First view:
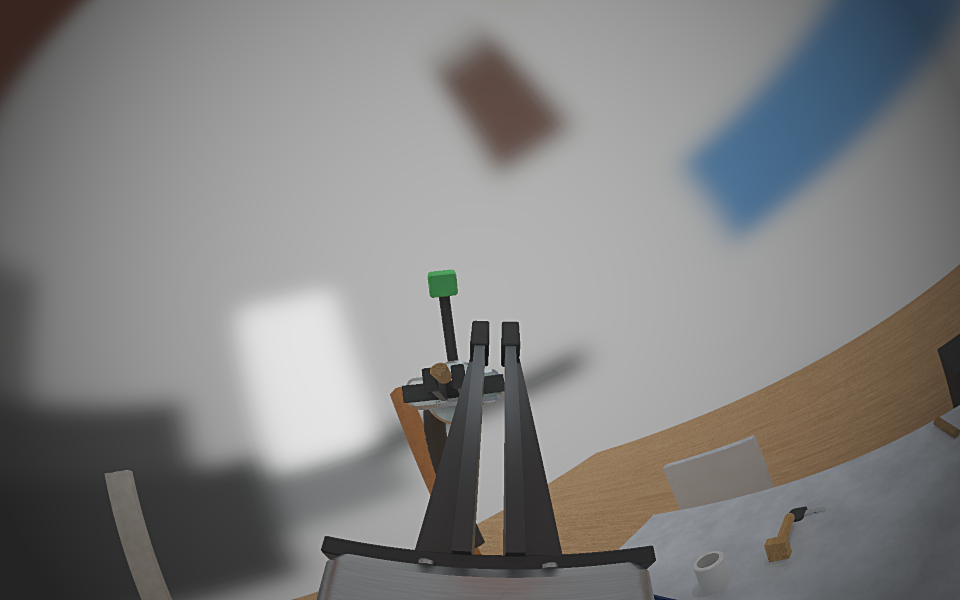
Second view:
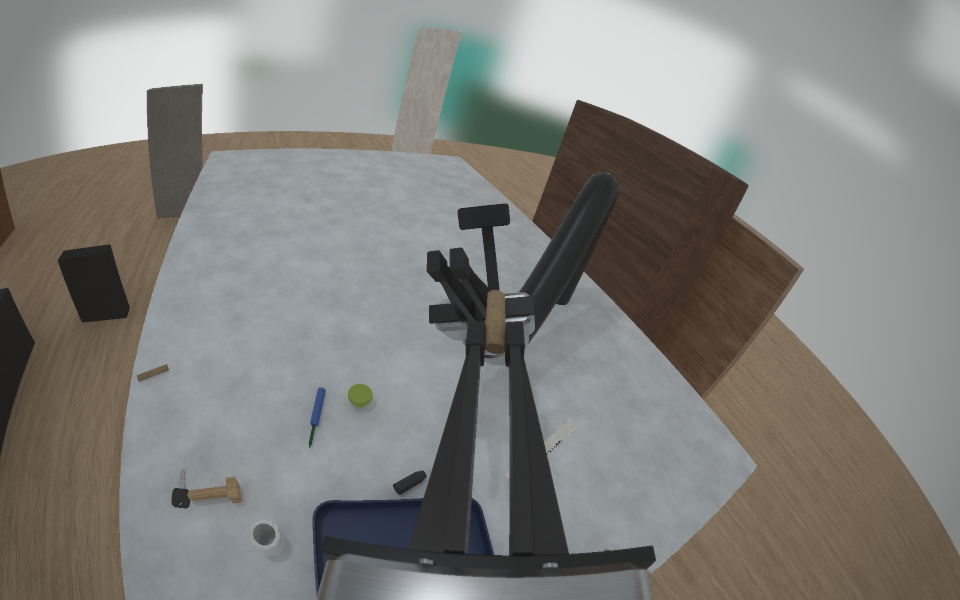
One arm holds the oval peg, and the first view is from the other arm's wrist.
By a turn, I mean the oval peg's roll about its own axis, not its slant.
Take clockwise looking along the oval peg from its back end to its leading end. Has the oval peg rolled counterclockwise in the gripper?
No
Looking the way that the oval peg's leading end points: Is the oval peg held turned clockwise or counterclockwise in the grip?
Clockwise
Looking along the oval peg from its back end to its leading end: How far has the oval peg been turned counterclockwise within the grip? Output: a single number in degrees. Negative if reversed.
-16
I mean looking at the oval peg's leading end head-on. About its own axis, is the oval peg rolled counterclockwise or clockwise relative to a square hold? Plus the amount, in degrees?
Counterclockwise, 16°
